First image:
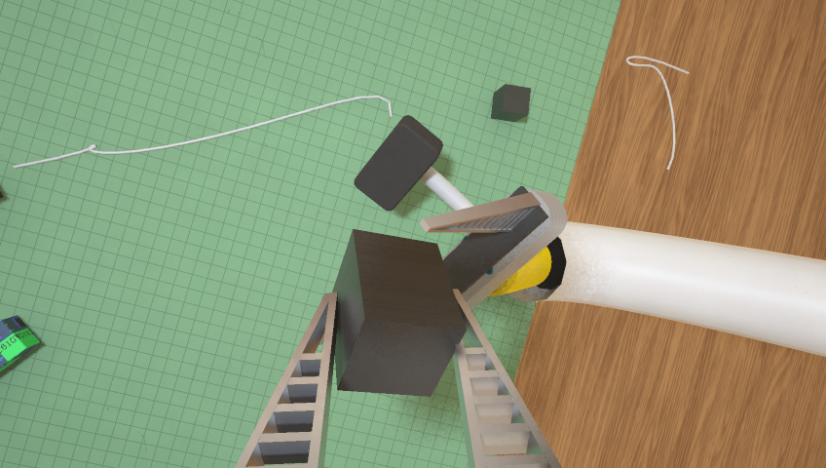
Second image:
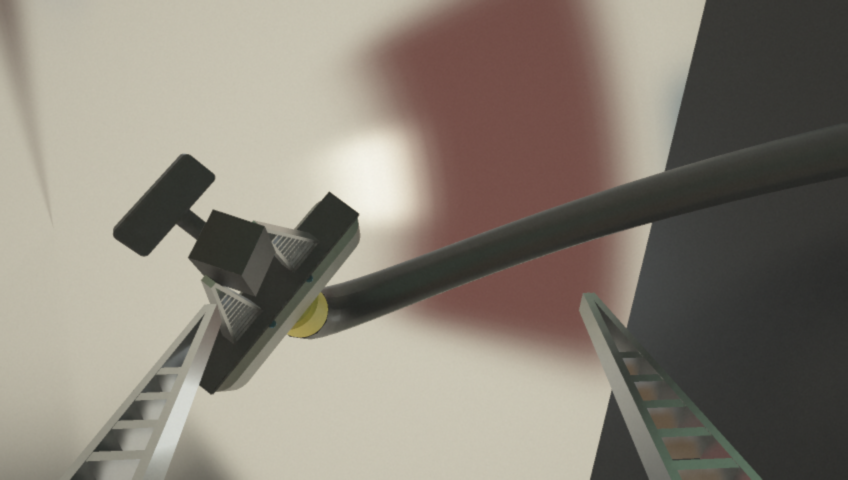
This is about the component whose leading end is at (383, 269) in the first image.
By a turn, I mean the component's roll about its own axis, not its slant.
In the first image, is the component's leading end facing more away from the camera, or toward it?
away

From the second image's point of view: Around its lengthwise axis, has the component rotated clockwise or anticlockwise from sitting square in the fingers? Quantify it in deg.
anticlockwise, 19°
